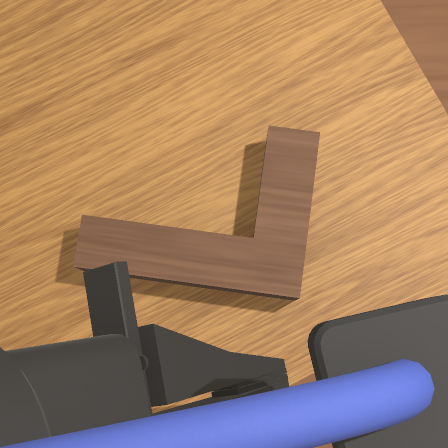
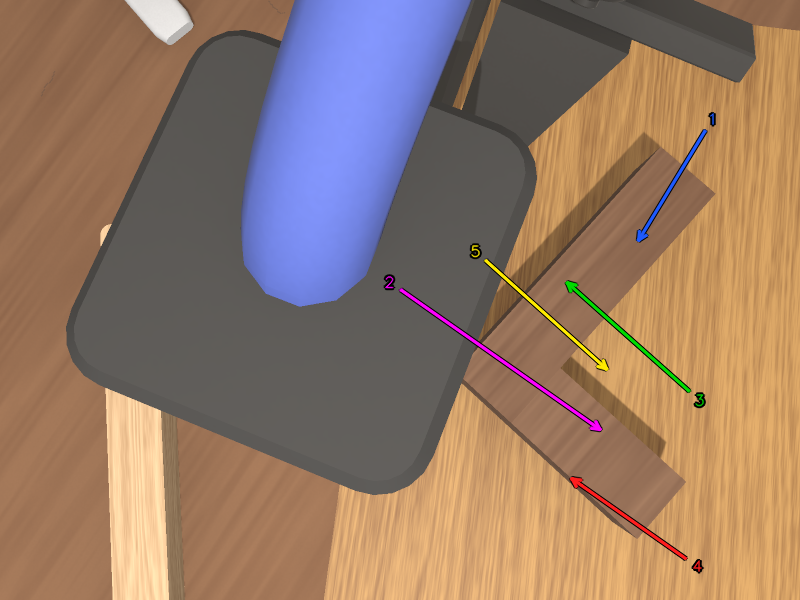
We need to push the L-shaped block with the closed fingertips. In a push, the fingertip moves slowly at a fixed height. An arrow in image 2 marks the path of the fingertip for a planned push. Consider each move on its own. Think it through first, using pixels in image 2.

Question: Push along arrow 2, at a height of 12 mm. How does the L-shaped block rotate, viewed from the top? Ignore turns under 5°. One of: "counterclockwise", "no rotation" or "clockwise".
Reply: Center of mass: (580, 340)
Path: (401, 290) to (600, 429)
Looking along the push, its line passes 25 mm right of the center of mass.
Pushing on the right turns it counterclockwise.
Answer: counterclockwise

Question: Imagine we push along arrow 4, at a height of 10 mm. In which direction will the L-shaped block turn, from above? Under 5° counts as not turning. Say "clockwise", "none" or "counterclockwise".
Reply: Center of mass: (580, 340)
Path: (685, 558) to (572, 478)
Looking along the push, its line passes 48 mm left of the center of mass.
Pushing on the left turns it clockwise.
Answer: clockwise
